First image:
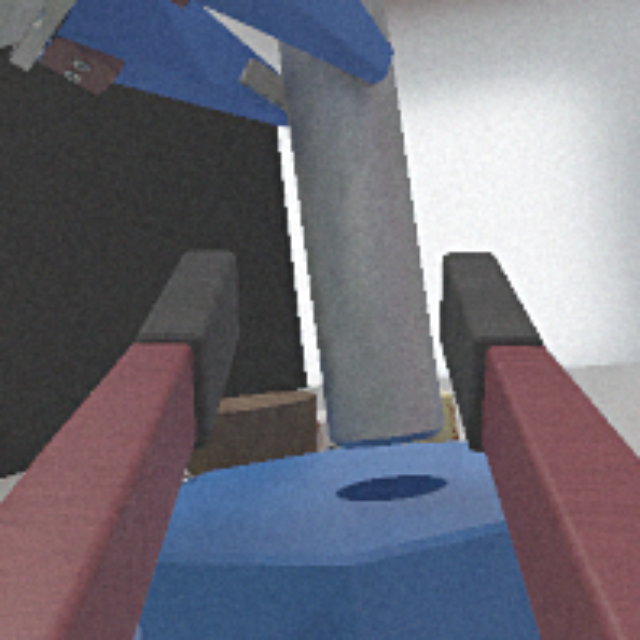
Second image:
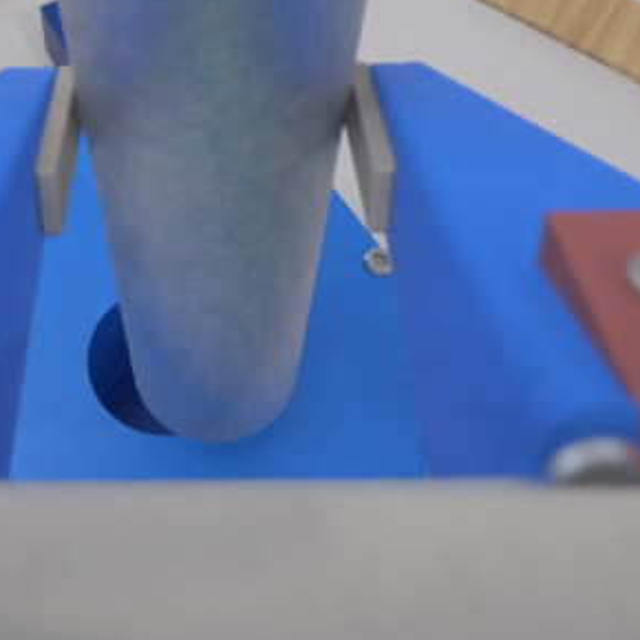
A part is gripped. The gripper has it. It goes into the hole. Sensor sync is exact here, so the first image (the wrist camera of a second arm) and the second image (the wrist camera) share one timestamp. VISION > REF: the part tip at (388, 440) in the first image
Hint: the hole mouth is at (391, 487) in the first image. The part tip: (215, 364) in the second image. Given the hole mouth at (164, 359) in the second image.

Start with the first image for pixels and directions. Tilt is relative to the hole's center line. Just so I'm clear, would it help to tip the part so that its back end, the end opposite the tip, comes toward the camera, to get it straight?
Yes
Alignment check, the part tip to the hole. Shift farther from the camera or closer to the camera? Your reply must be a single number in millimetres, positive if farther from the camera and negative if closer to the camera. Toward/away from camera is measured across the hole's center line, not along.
10
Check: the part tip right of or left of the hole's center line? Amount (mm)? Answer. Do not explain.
right, 1 mm
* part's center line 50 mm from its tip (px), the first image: (360, 237)
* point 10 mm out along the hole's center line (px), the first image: (386, 448)
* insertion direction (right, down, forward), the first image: [0.12, 0.99, -0.03]
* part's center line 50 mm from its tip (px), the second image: (214, 242)
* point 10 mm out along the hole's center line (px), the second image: (165, 341)
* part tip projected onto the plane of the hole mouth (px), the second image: (210, 387)
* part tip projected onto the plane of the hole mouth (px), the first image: (394, 496)
